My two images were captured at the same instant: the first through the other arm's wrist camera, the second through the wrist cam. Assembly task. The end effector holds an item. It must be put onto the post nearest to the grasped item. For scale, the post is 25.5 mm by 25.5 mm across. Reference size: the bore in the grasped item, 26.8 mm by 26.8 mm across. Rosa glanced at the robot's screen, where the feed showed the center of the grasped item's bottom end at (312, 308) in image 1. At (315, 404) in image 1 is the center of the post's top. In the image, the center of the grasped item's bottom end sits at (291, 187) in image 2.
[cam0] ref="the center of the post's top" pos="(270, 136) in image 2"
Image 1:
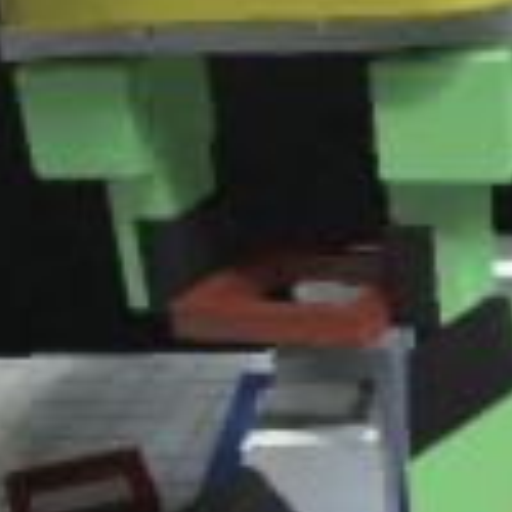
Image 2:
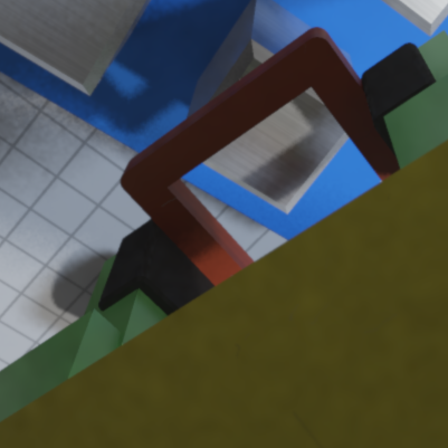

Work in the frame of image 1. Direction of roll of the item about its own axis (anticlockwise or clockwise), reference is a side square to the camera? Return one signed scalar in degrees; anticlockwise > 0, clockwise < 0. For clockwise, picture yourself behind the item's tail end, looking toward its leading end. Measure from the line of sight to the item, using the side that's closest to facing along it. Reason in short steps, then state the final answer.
Across its leading end, its midline runs from (220, 304) to (409, 311)
Square to the camera, that would run from (208, 319) to (416, 296)
So it's rolled about 27° clockwise
So: -27
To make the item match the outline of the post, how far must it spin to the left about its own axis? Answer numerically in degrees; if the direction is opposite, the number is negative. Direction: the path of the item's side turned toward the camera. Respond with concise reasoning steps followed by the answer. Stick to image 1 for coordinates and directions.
Across its leading end, its midline runs from (220, 304) to (409, 311)
Matched to the post, that would run from (209, 315) to (416, 300)
So it's rolled about 19° to the left
So: -19
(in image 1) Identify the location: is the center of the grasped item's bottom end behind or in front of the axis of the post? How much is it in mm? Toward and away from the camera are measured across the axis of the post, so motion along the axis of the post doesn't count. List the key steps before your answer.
Image 1: leading end at (312, 308), post at (315, 404)
Image 2: leading end at (291, 187), post at (270, 136)
Let g be the gap along the axis, d the offset away from image 1's camera, and s the offset to the right in image 1
s ≈ 1.7 mm
In image 1 it looks 17.4 mm out along the axis: 0.92 g + 0.39 d = 17.4
In image 2 it looks 3.7 mm across the axis (right is positive): -0.91 d + 0.4 s = 3.7
Solving: g = 20.3 mm, d = -3.3 mm
So: 3.3 mm in front
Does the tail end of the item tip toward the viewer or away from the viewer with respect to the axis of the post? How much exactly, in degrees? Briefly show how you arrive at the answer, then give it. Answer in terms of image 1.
If it were straight, the item would be seen about 71° from end-on
It's seen about 72° from end-on
Its tail end leans 72 - 71 = 1° away from the viewer, so its leading end points toward the viewer
So: 1 degree away
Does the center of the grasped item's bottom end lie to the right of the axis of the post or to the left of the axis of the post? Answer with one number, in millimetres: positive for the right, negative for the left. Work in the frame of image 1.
1.7
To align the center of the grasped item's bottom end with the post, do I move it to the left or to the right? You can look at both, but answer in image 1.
Left
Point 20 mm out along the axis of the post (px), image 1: (302, 305)
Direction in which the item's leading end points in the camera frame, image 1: [0.09, 0.88, 0.46]
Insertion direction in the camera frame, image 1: [0.09, 0.87, 0.48]
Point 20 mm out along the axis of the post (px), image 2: (268, 187)
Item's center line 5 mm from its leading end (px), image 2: (291, 202)
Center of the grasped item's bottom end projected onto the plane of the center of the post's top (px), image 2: (290, 136)
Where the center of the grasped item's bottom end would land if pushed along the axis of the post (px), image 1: (325, 410)
